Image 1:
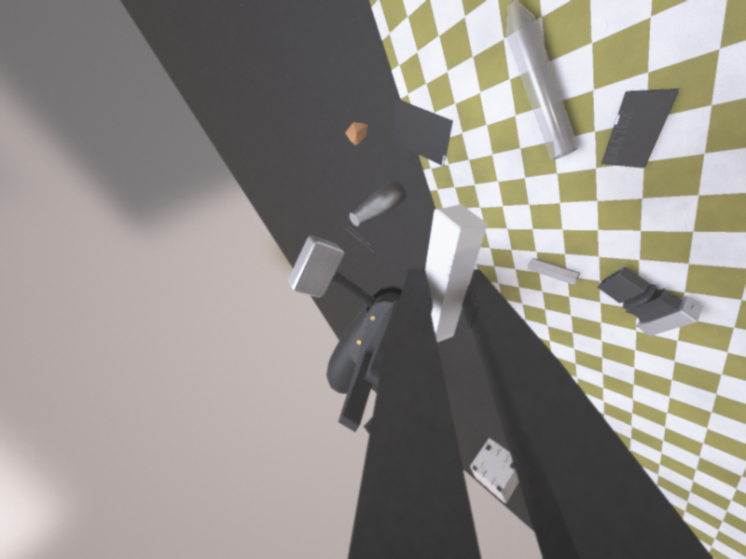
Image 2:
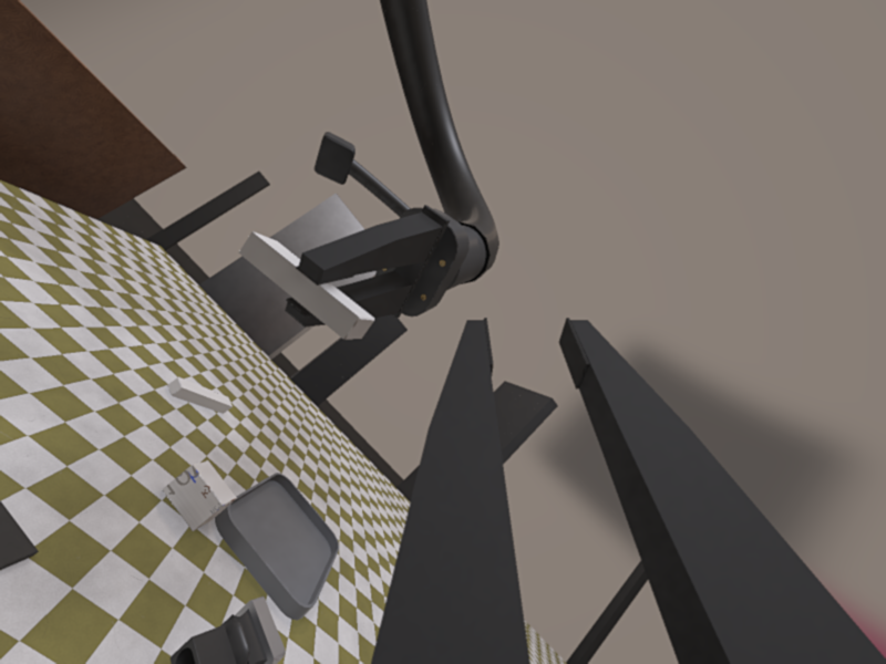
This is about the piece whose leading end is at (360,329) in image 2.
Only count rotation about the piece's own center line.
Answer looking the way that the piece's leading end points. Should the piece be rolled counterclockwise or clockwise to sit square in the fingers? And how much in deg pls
22.7 deg clockwise

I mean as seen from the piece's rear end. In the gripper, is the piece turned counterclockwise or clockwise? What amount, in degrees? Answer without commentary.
22.7 deg counterclockwise

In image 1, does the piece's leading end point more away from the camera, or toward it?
Away

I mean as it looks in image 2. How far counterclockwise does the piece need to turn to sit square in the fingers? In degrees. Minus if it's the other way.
+22.7

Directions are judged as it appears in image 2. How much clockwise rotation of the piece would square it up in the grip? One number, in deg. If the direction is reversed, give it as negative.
-22.7
